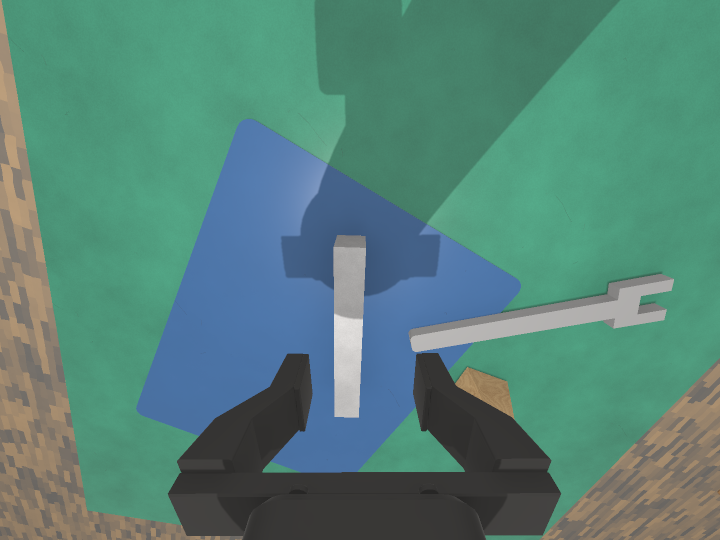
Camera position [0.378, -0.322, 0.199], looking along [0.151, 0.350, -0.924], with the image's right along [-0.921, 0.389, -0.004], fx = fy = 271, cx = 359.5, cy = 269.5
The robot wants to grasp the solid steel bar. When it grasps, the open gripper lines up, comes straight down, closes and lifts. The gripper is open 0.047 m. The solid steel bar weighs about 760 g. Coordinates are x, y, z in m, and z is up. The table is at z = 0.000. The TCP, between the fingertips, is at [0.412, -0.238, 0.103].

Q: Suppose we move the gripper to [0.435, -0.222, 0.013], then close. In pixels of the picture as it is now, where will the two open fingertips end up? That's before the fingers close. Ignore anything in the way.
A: [313, 313] and [372, 313]

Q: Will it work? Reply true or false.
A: true

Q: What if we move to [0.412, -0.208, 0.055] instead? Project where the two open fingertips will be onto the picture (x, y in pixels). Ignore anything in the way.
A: [343, 353] and [415, 352]

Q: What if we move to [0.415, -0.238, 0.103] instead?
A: [306, 376] and [409, 376]
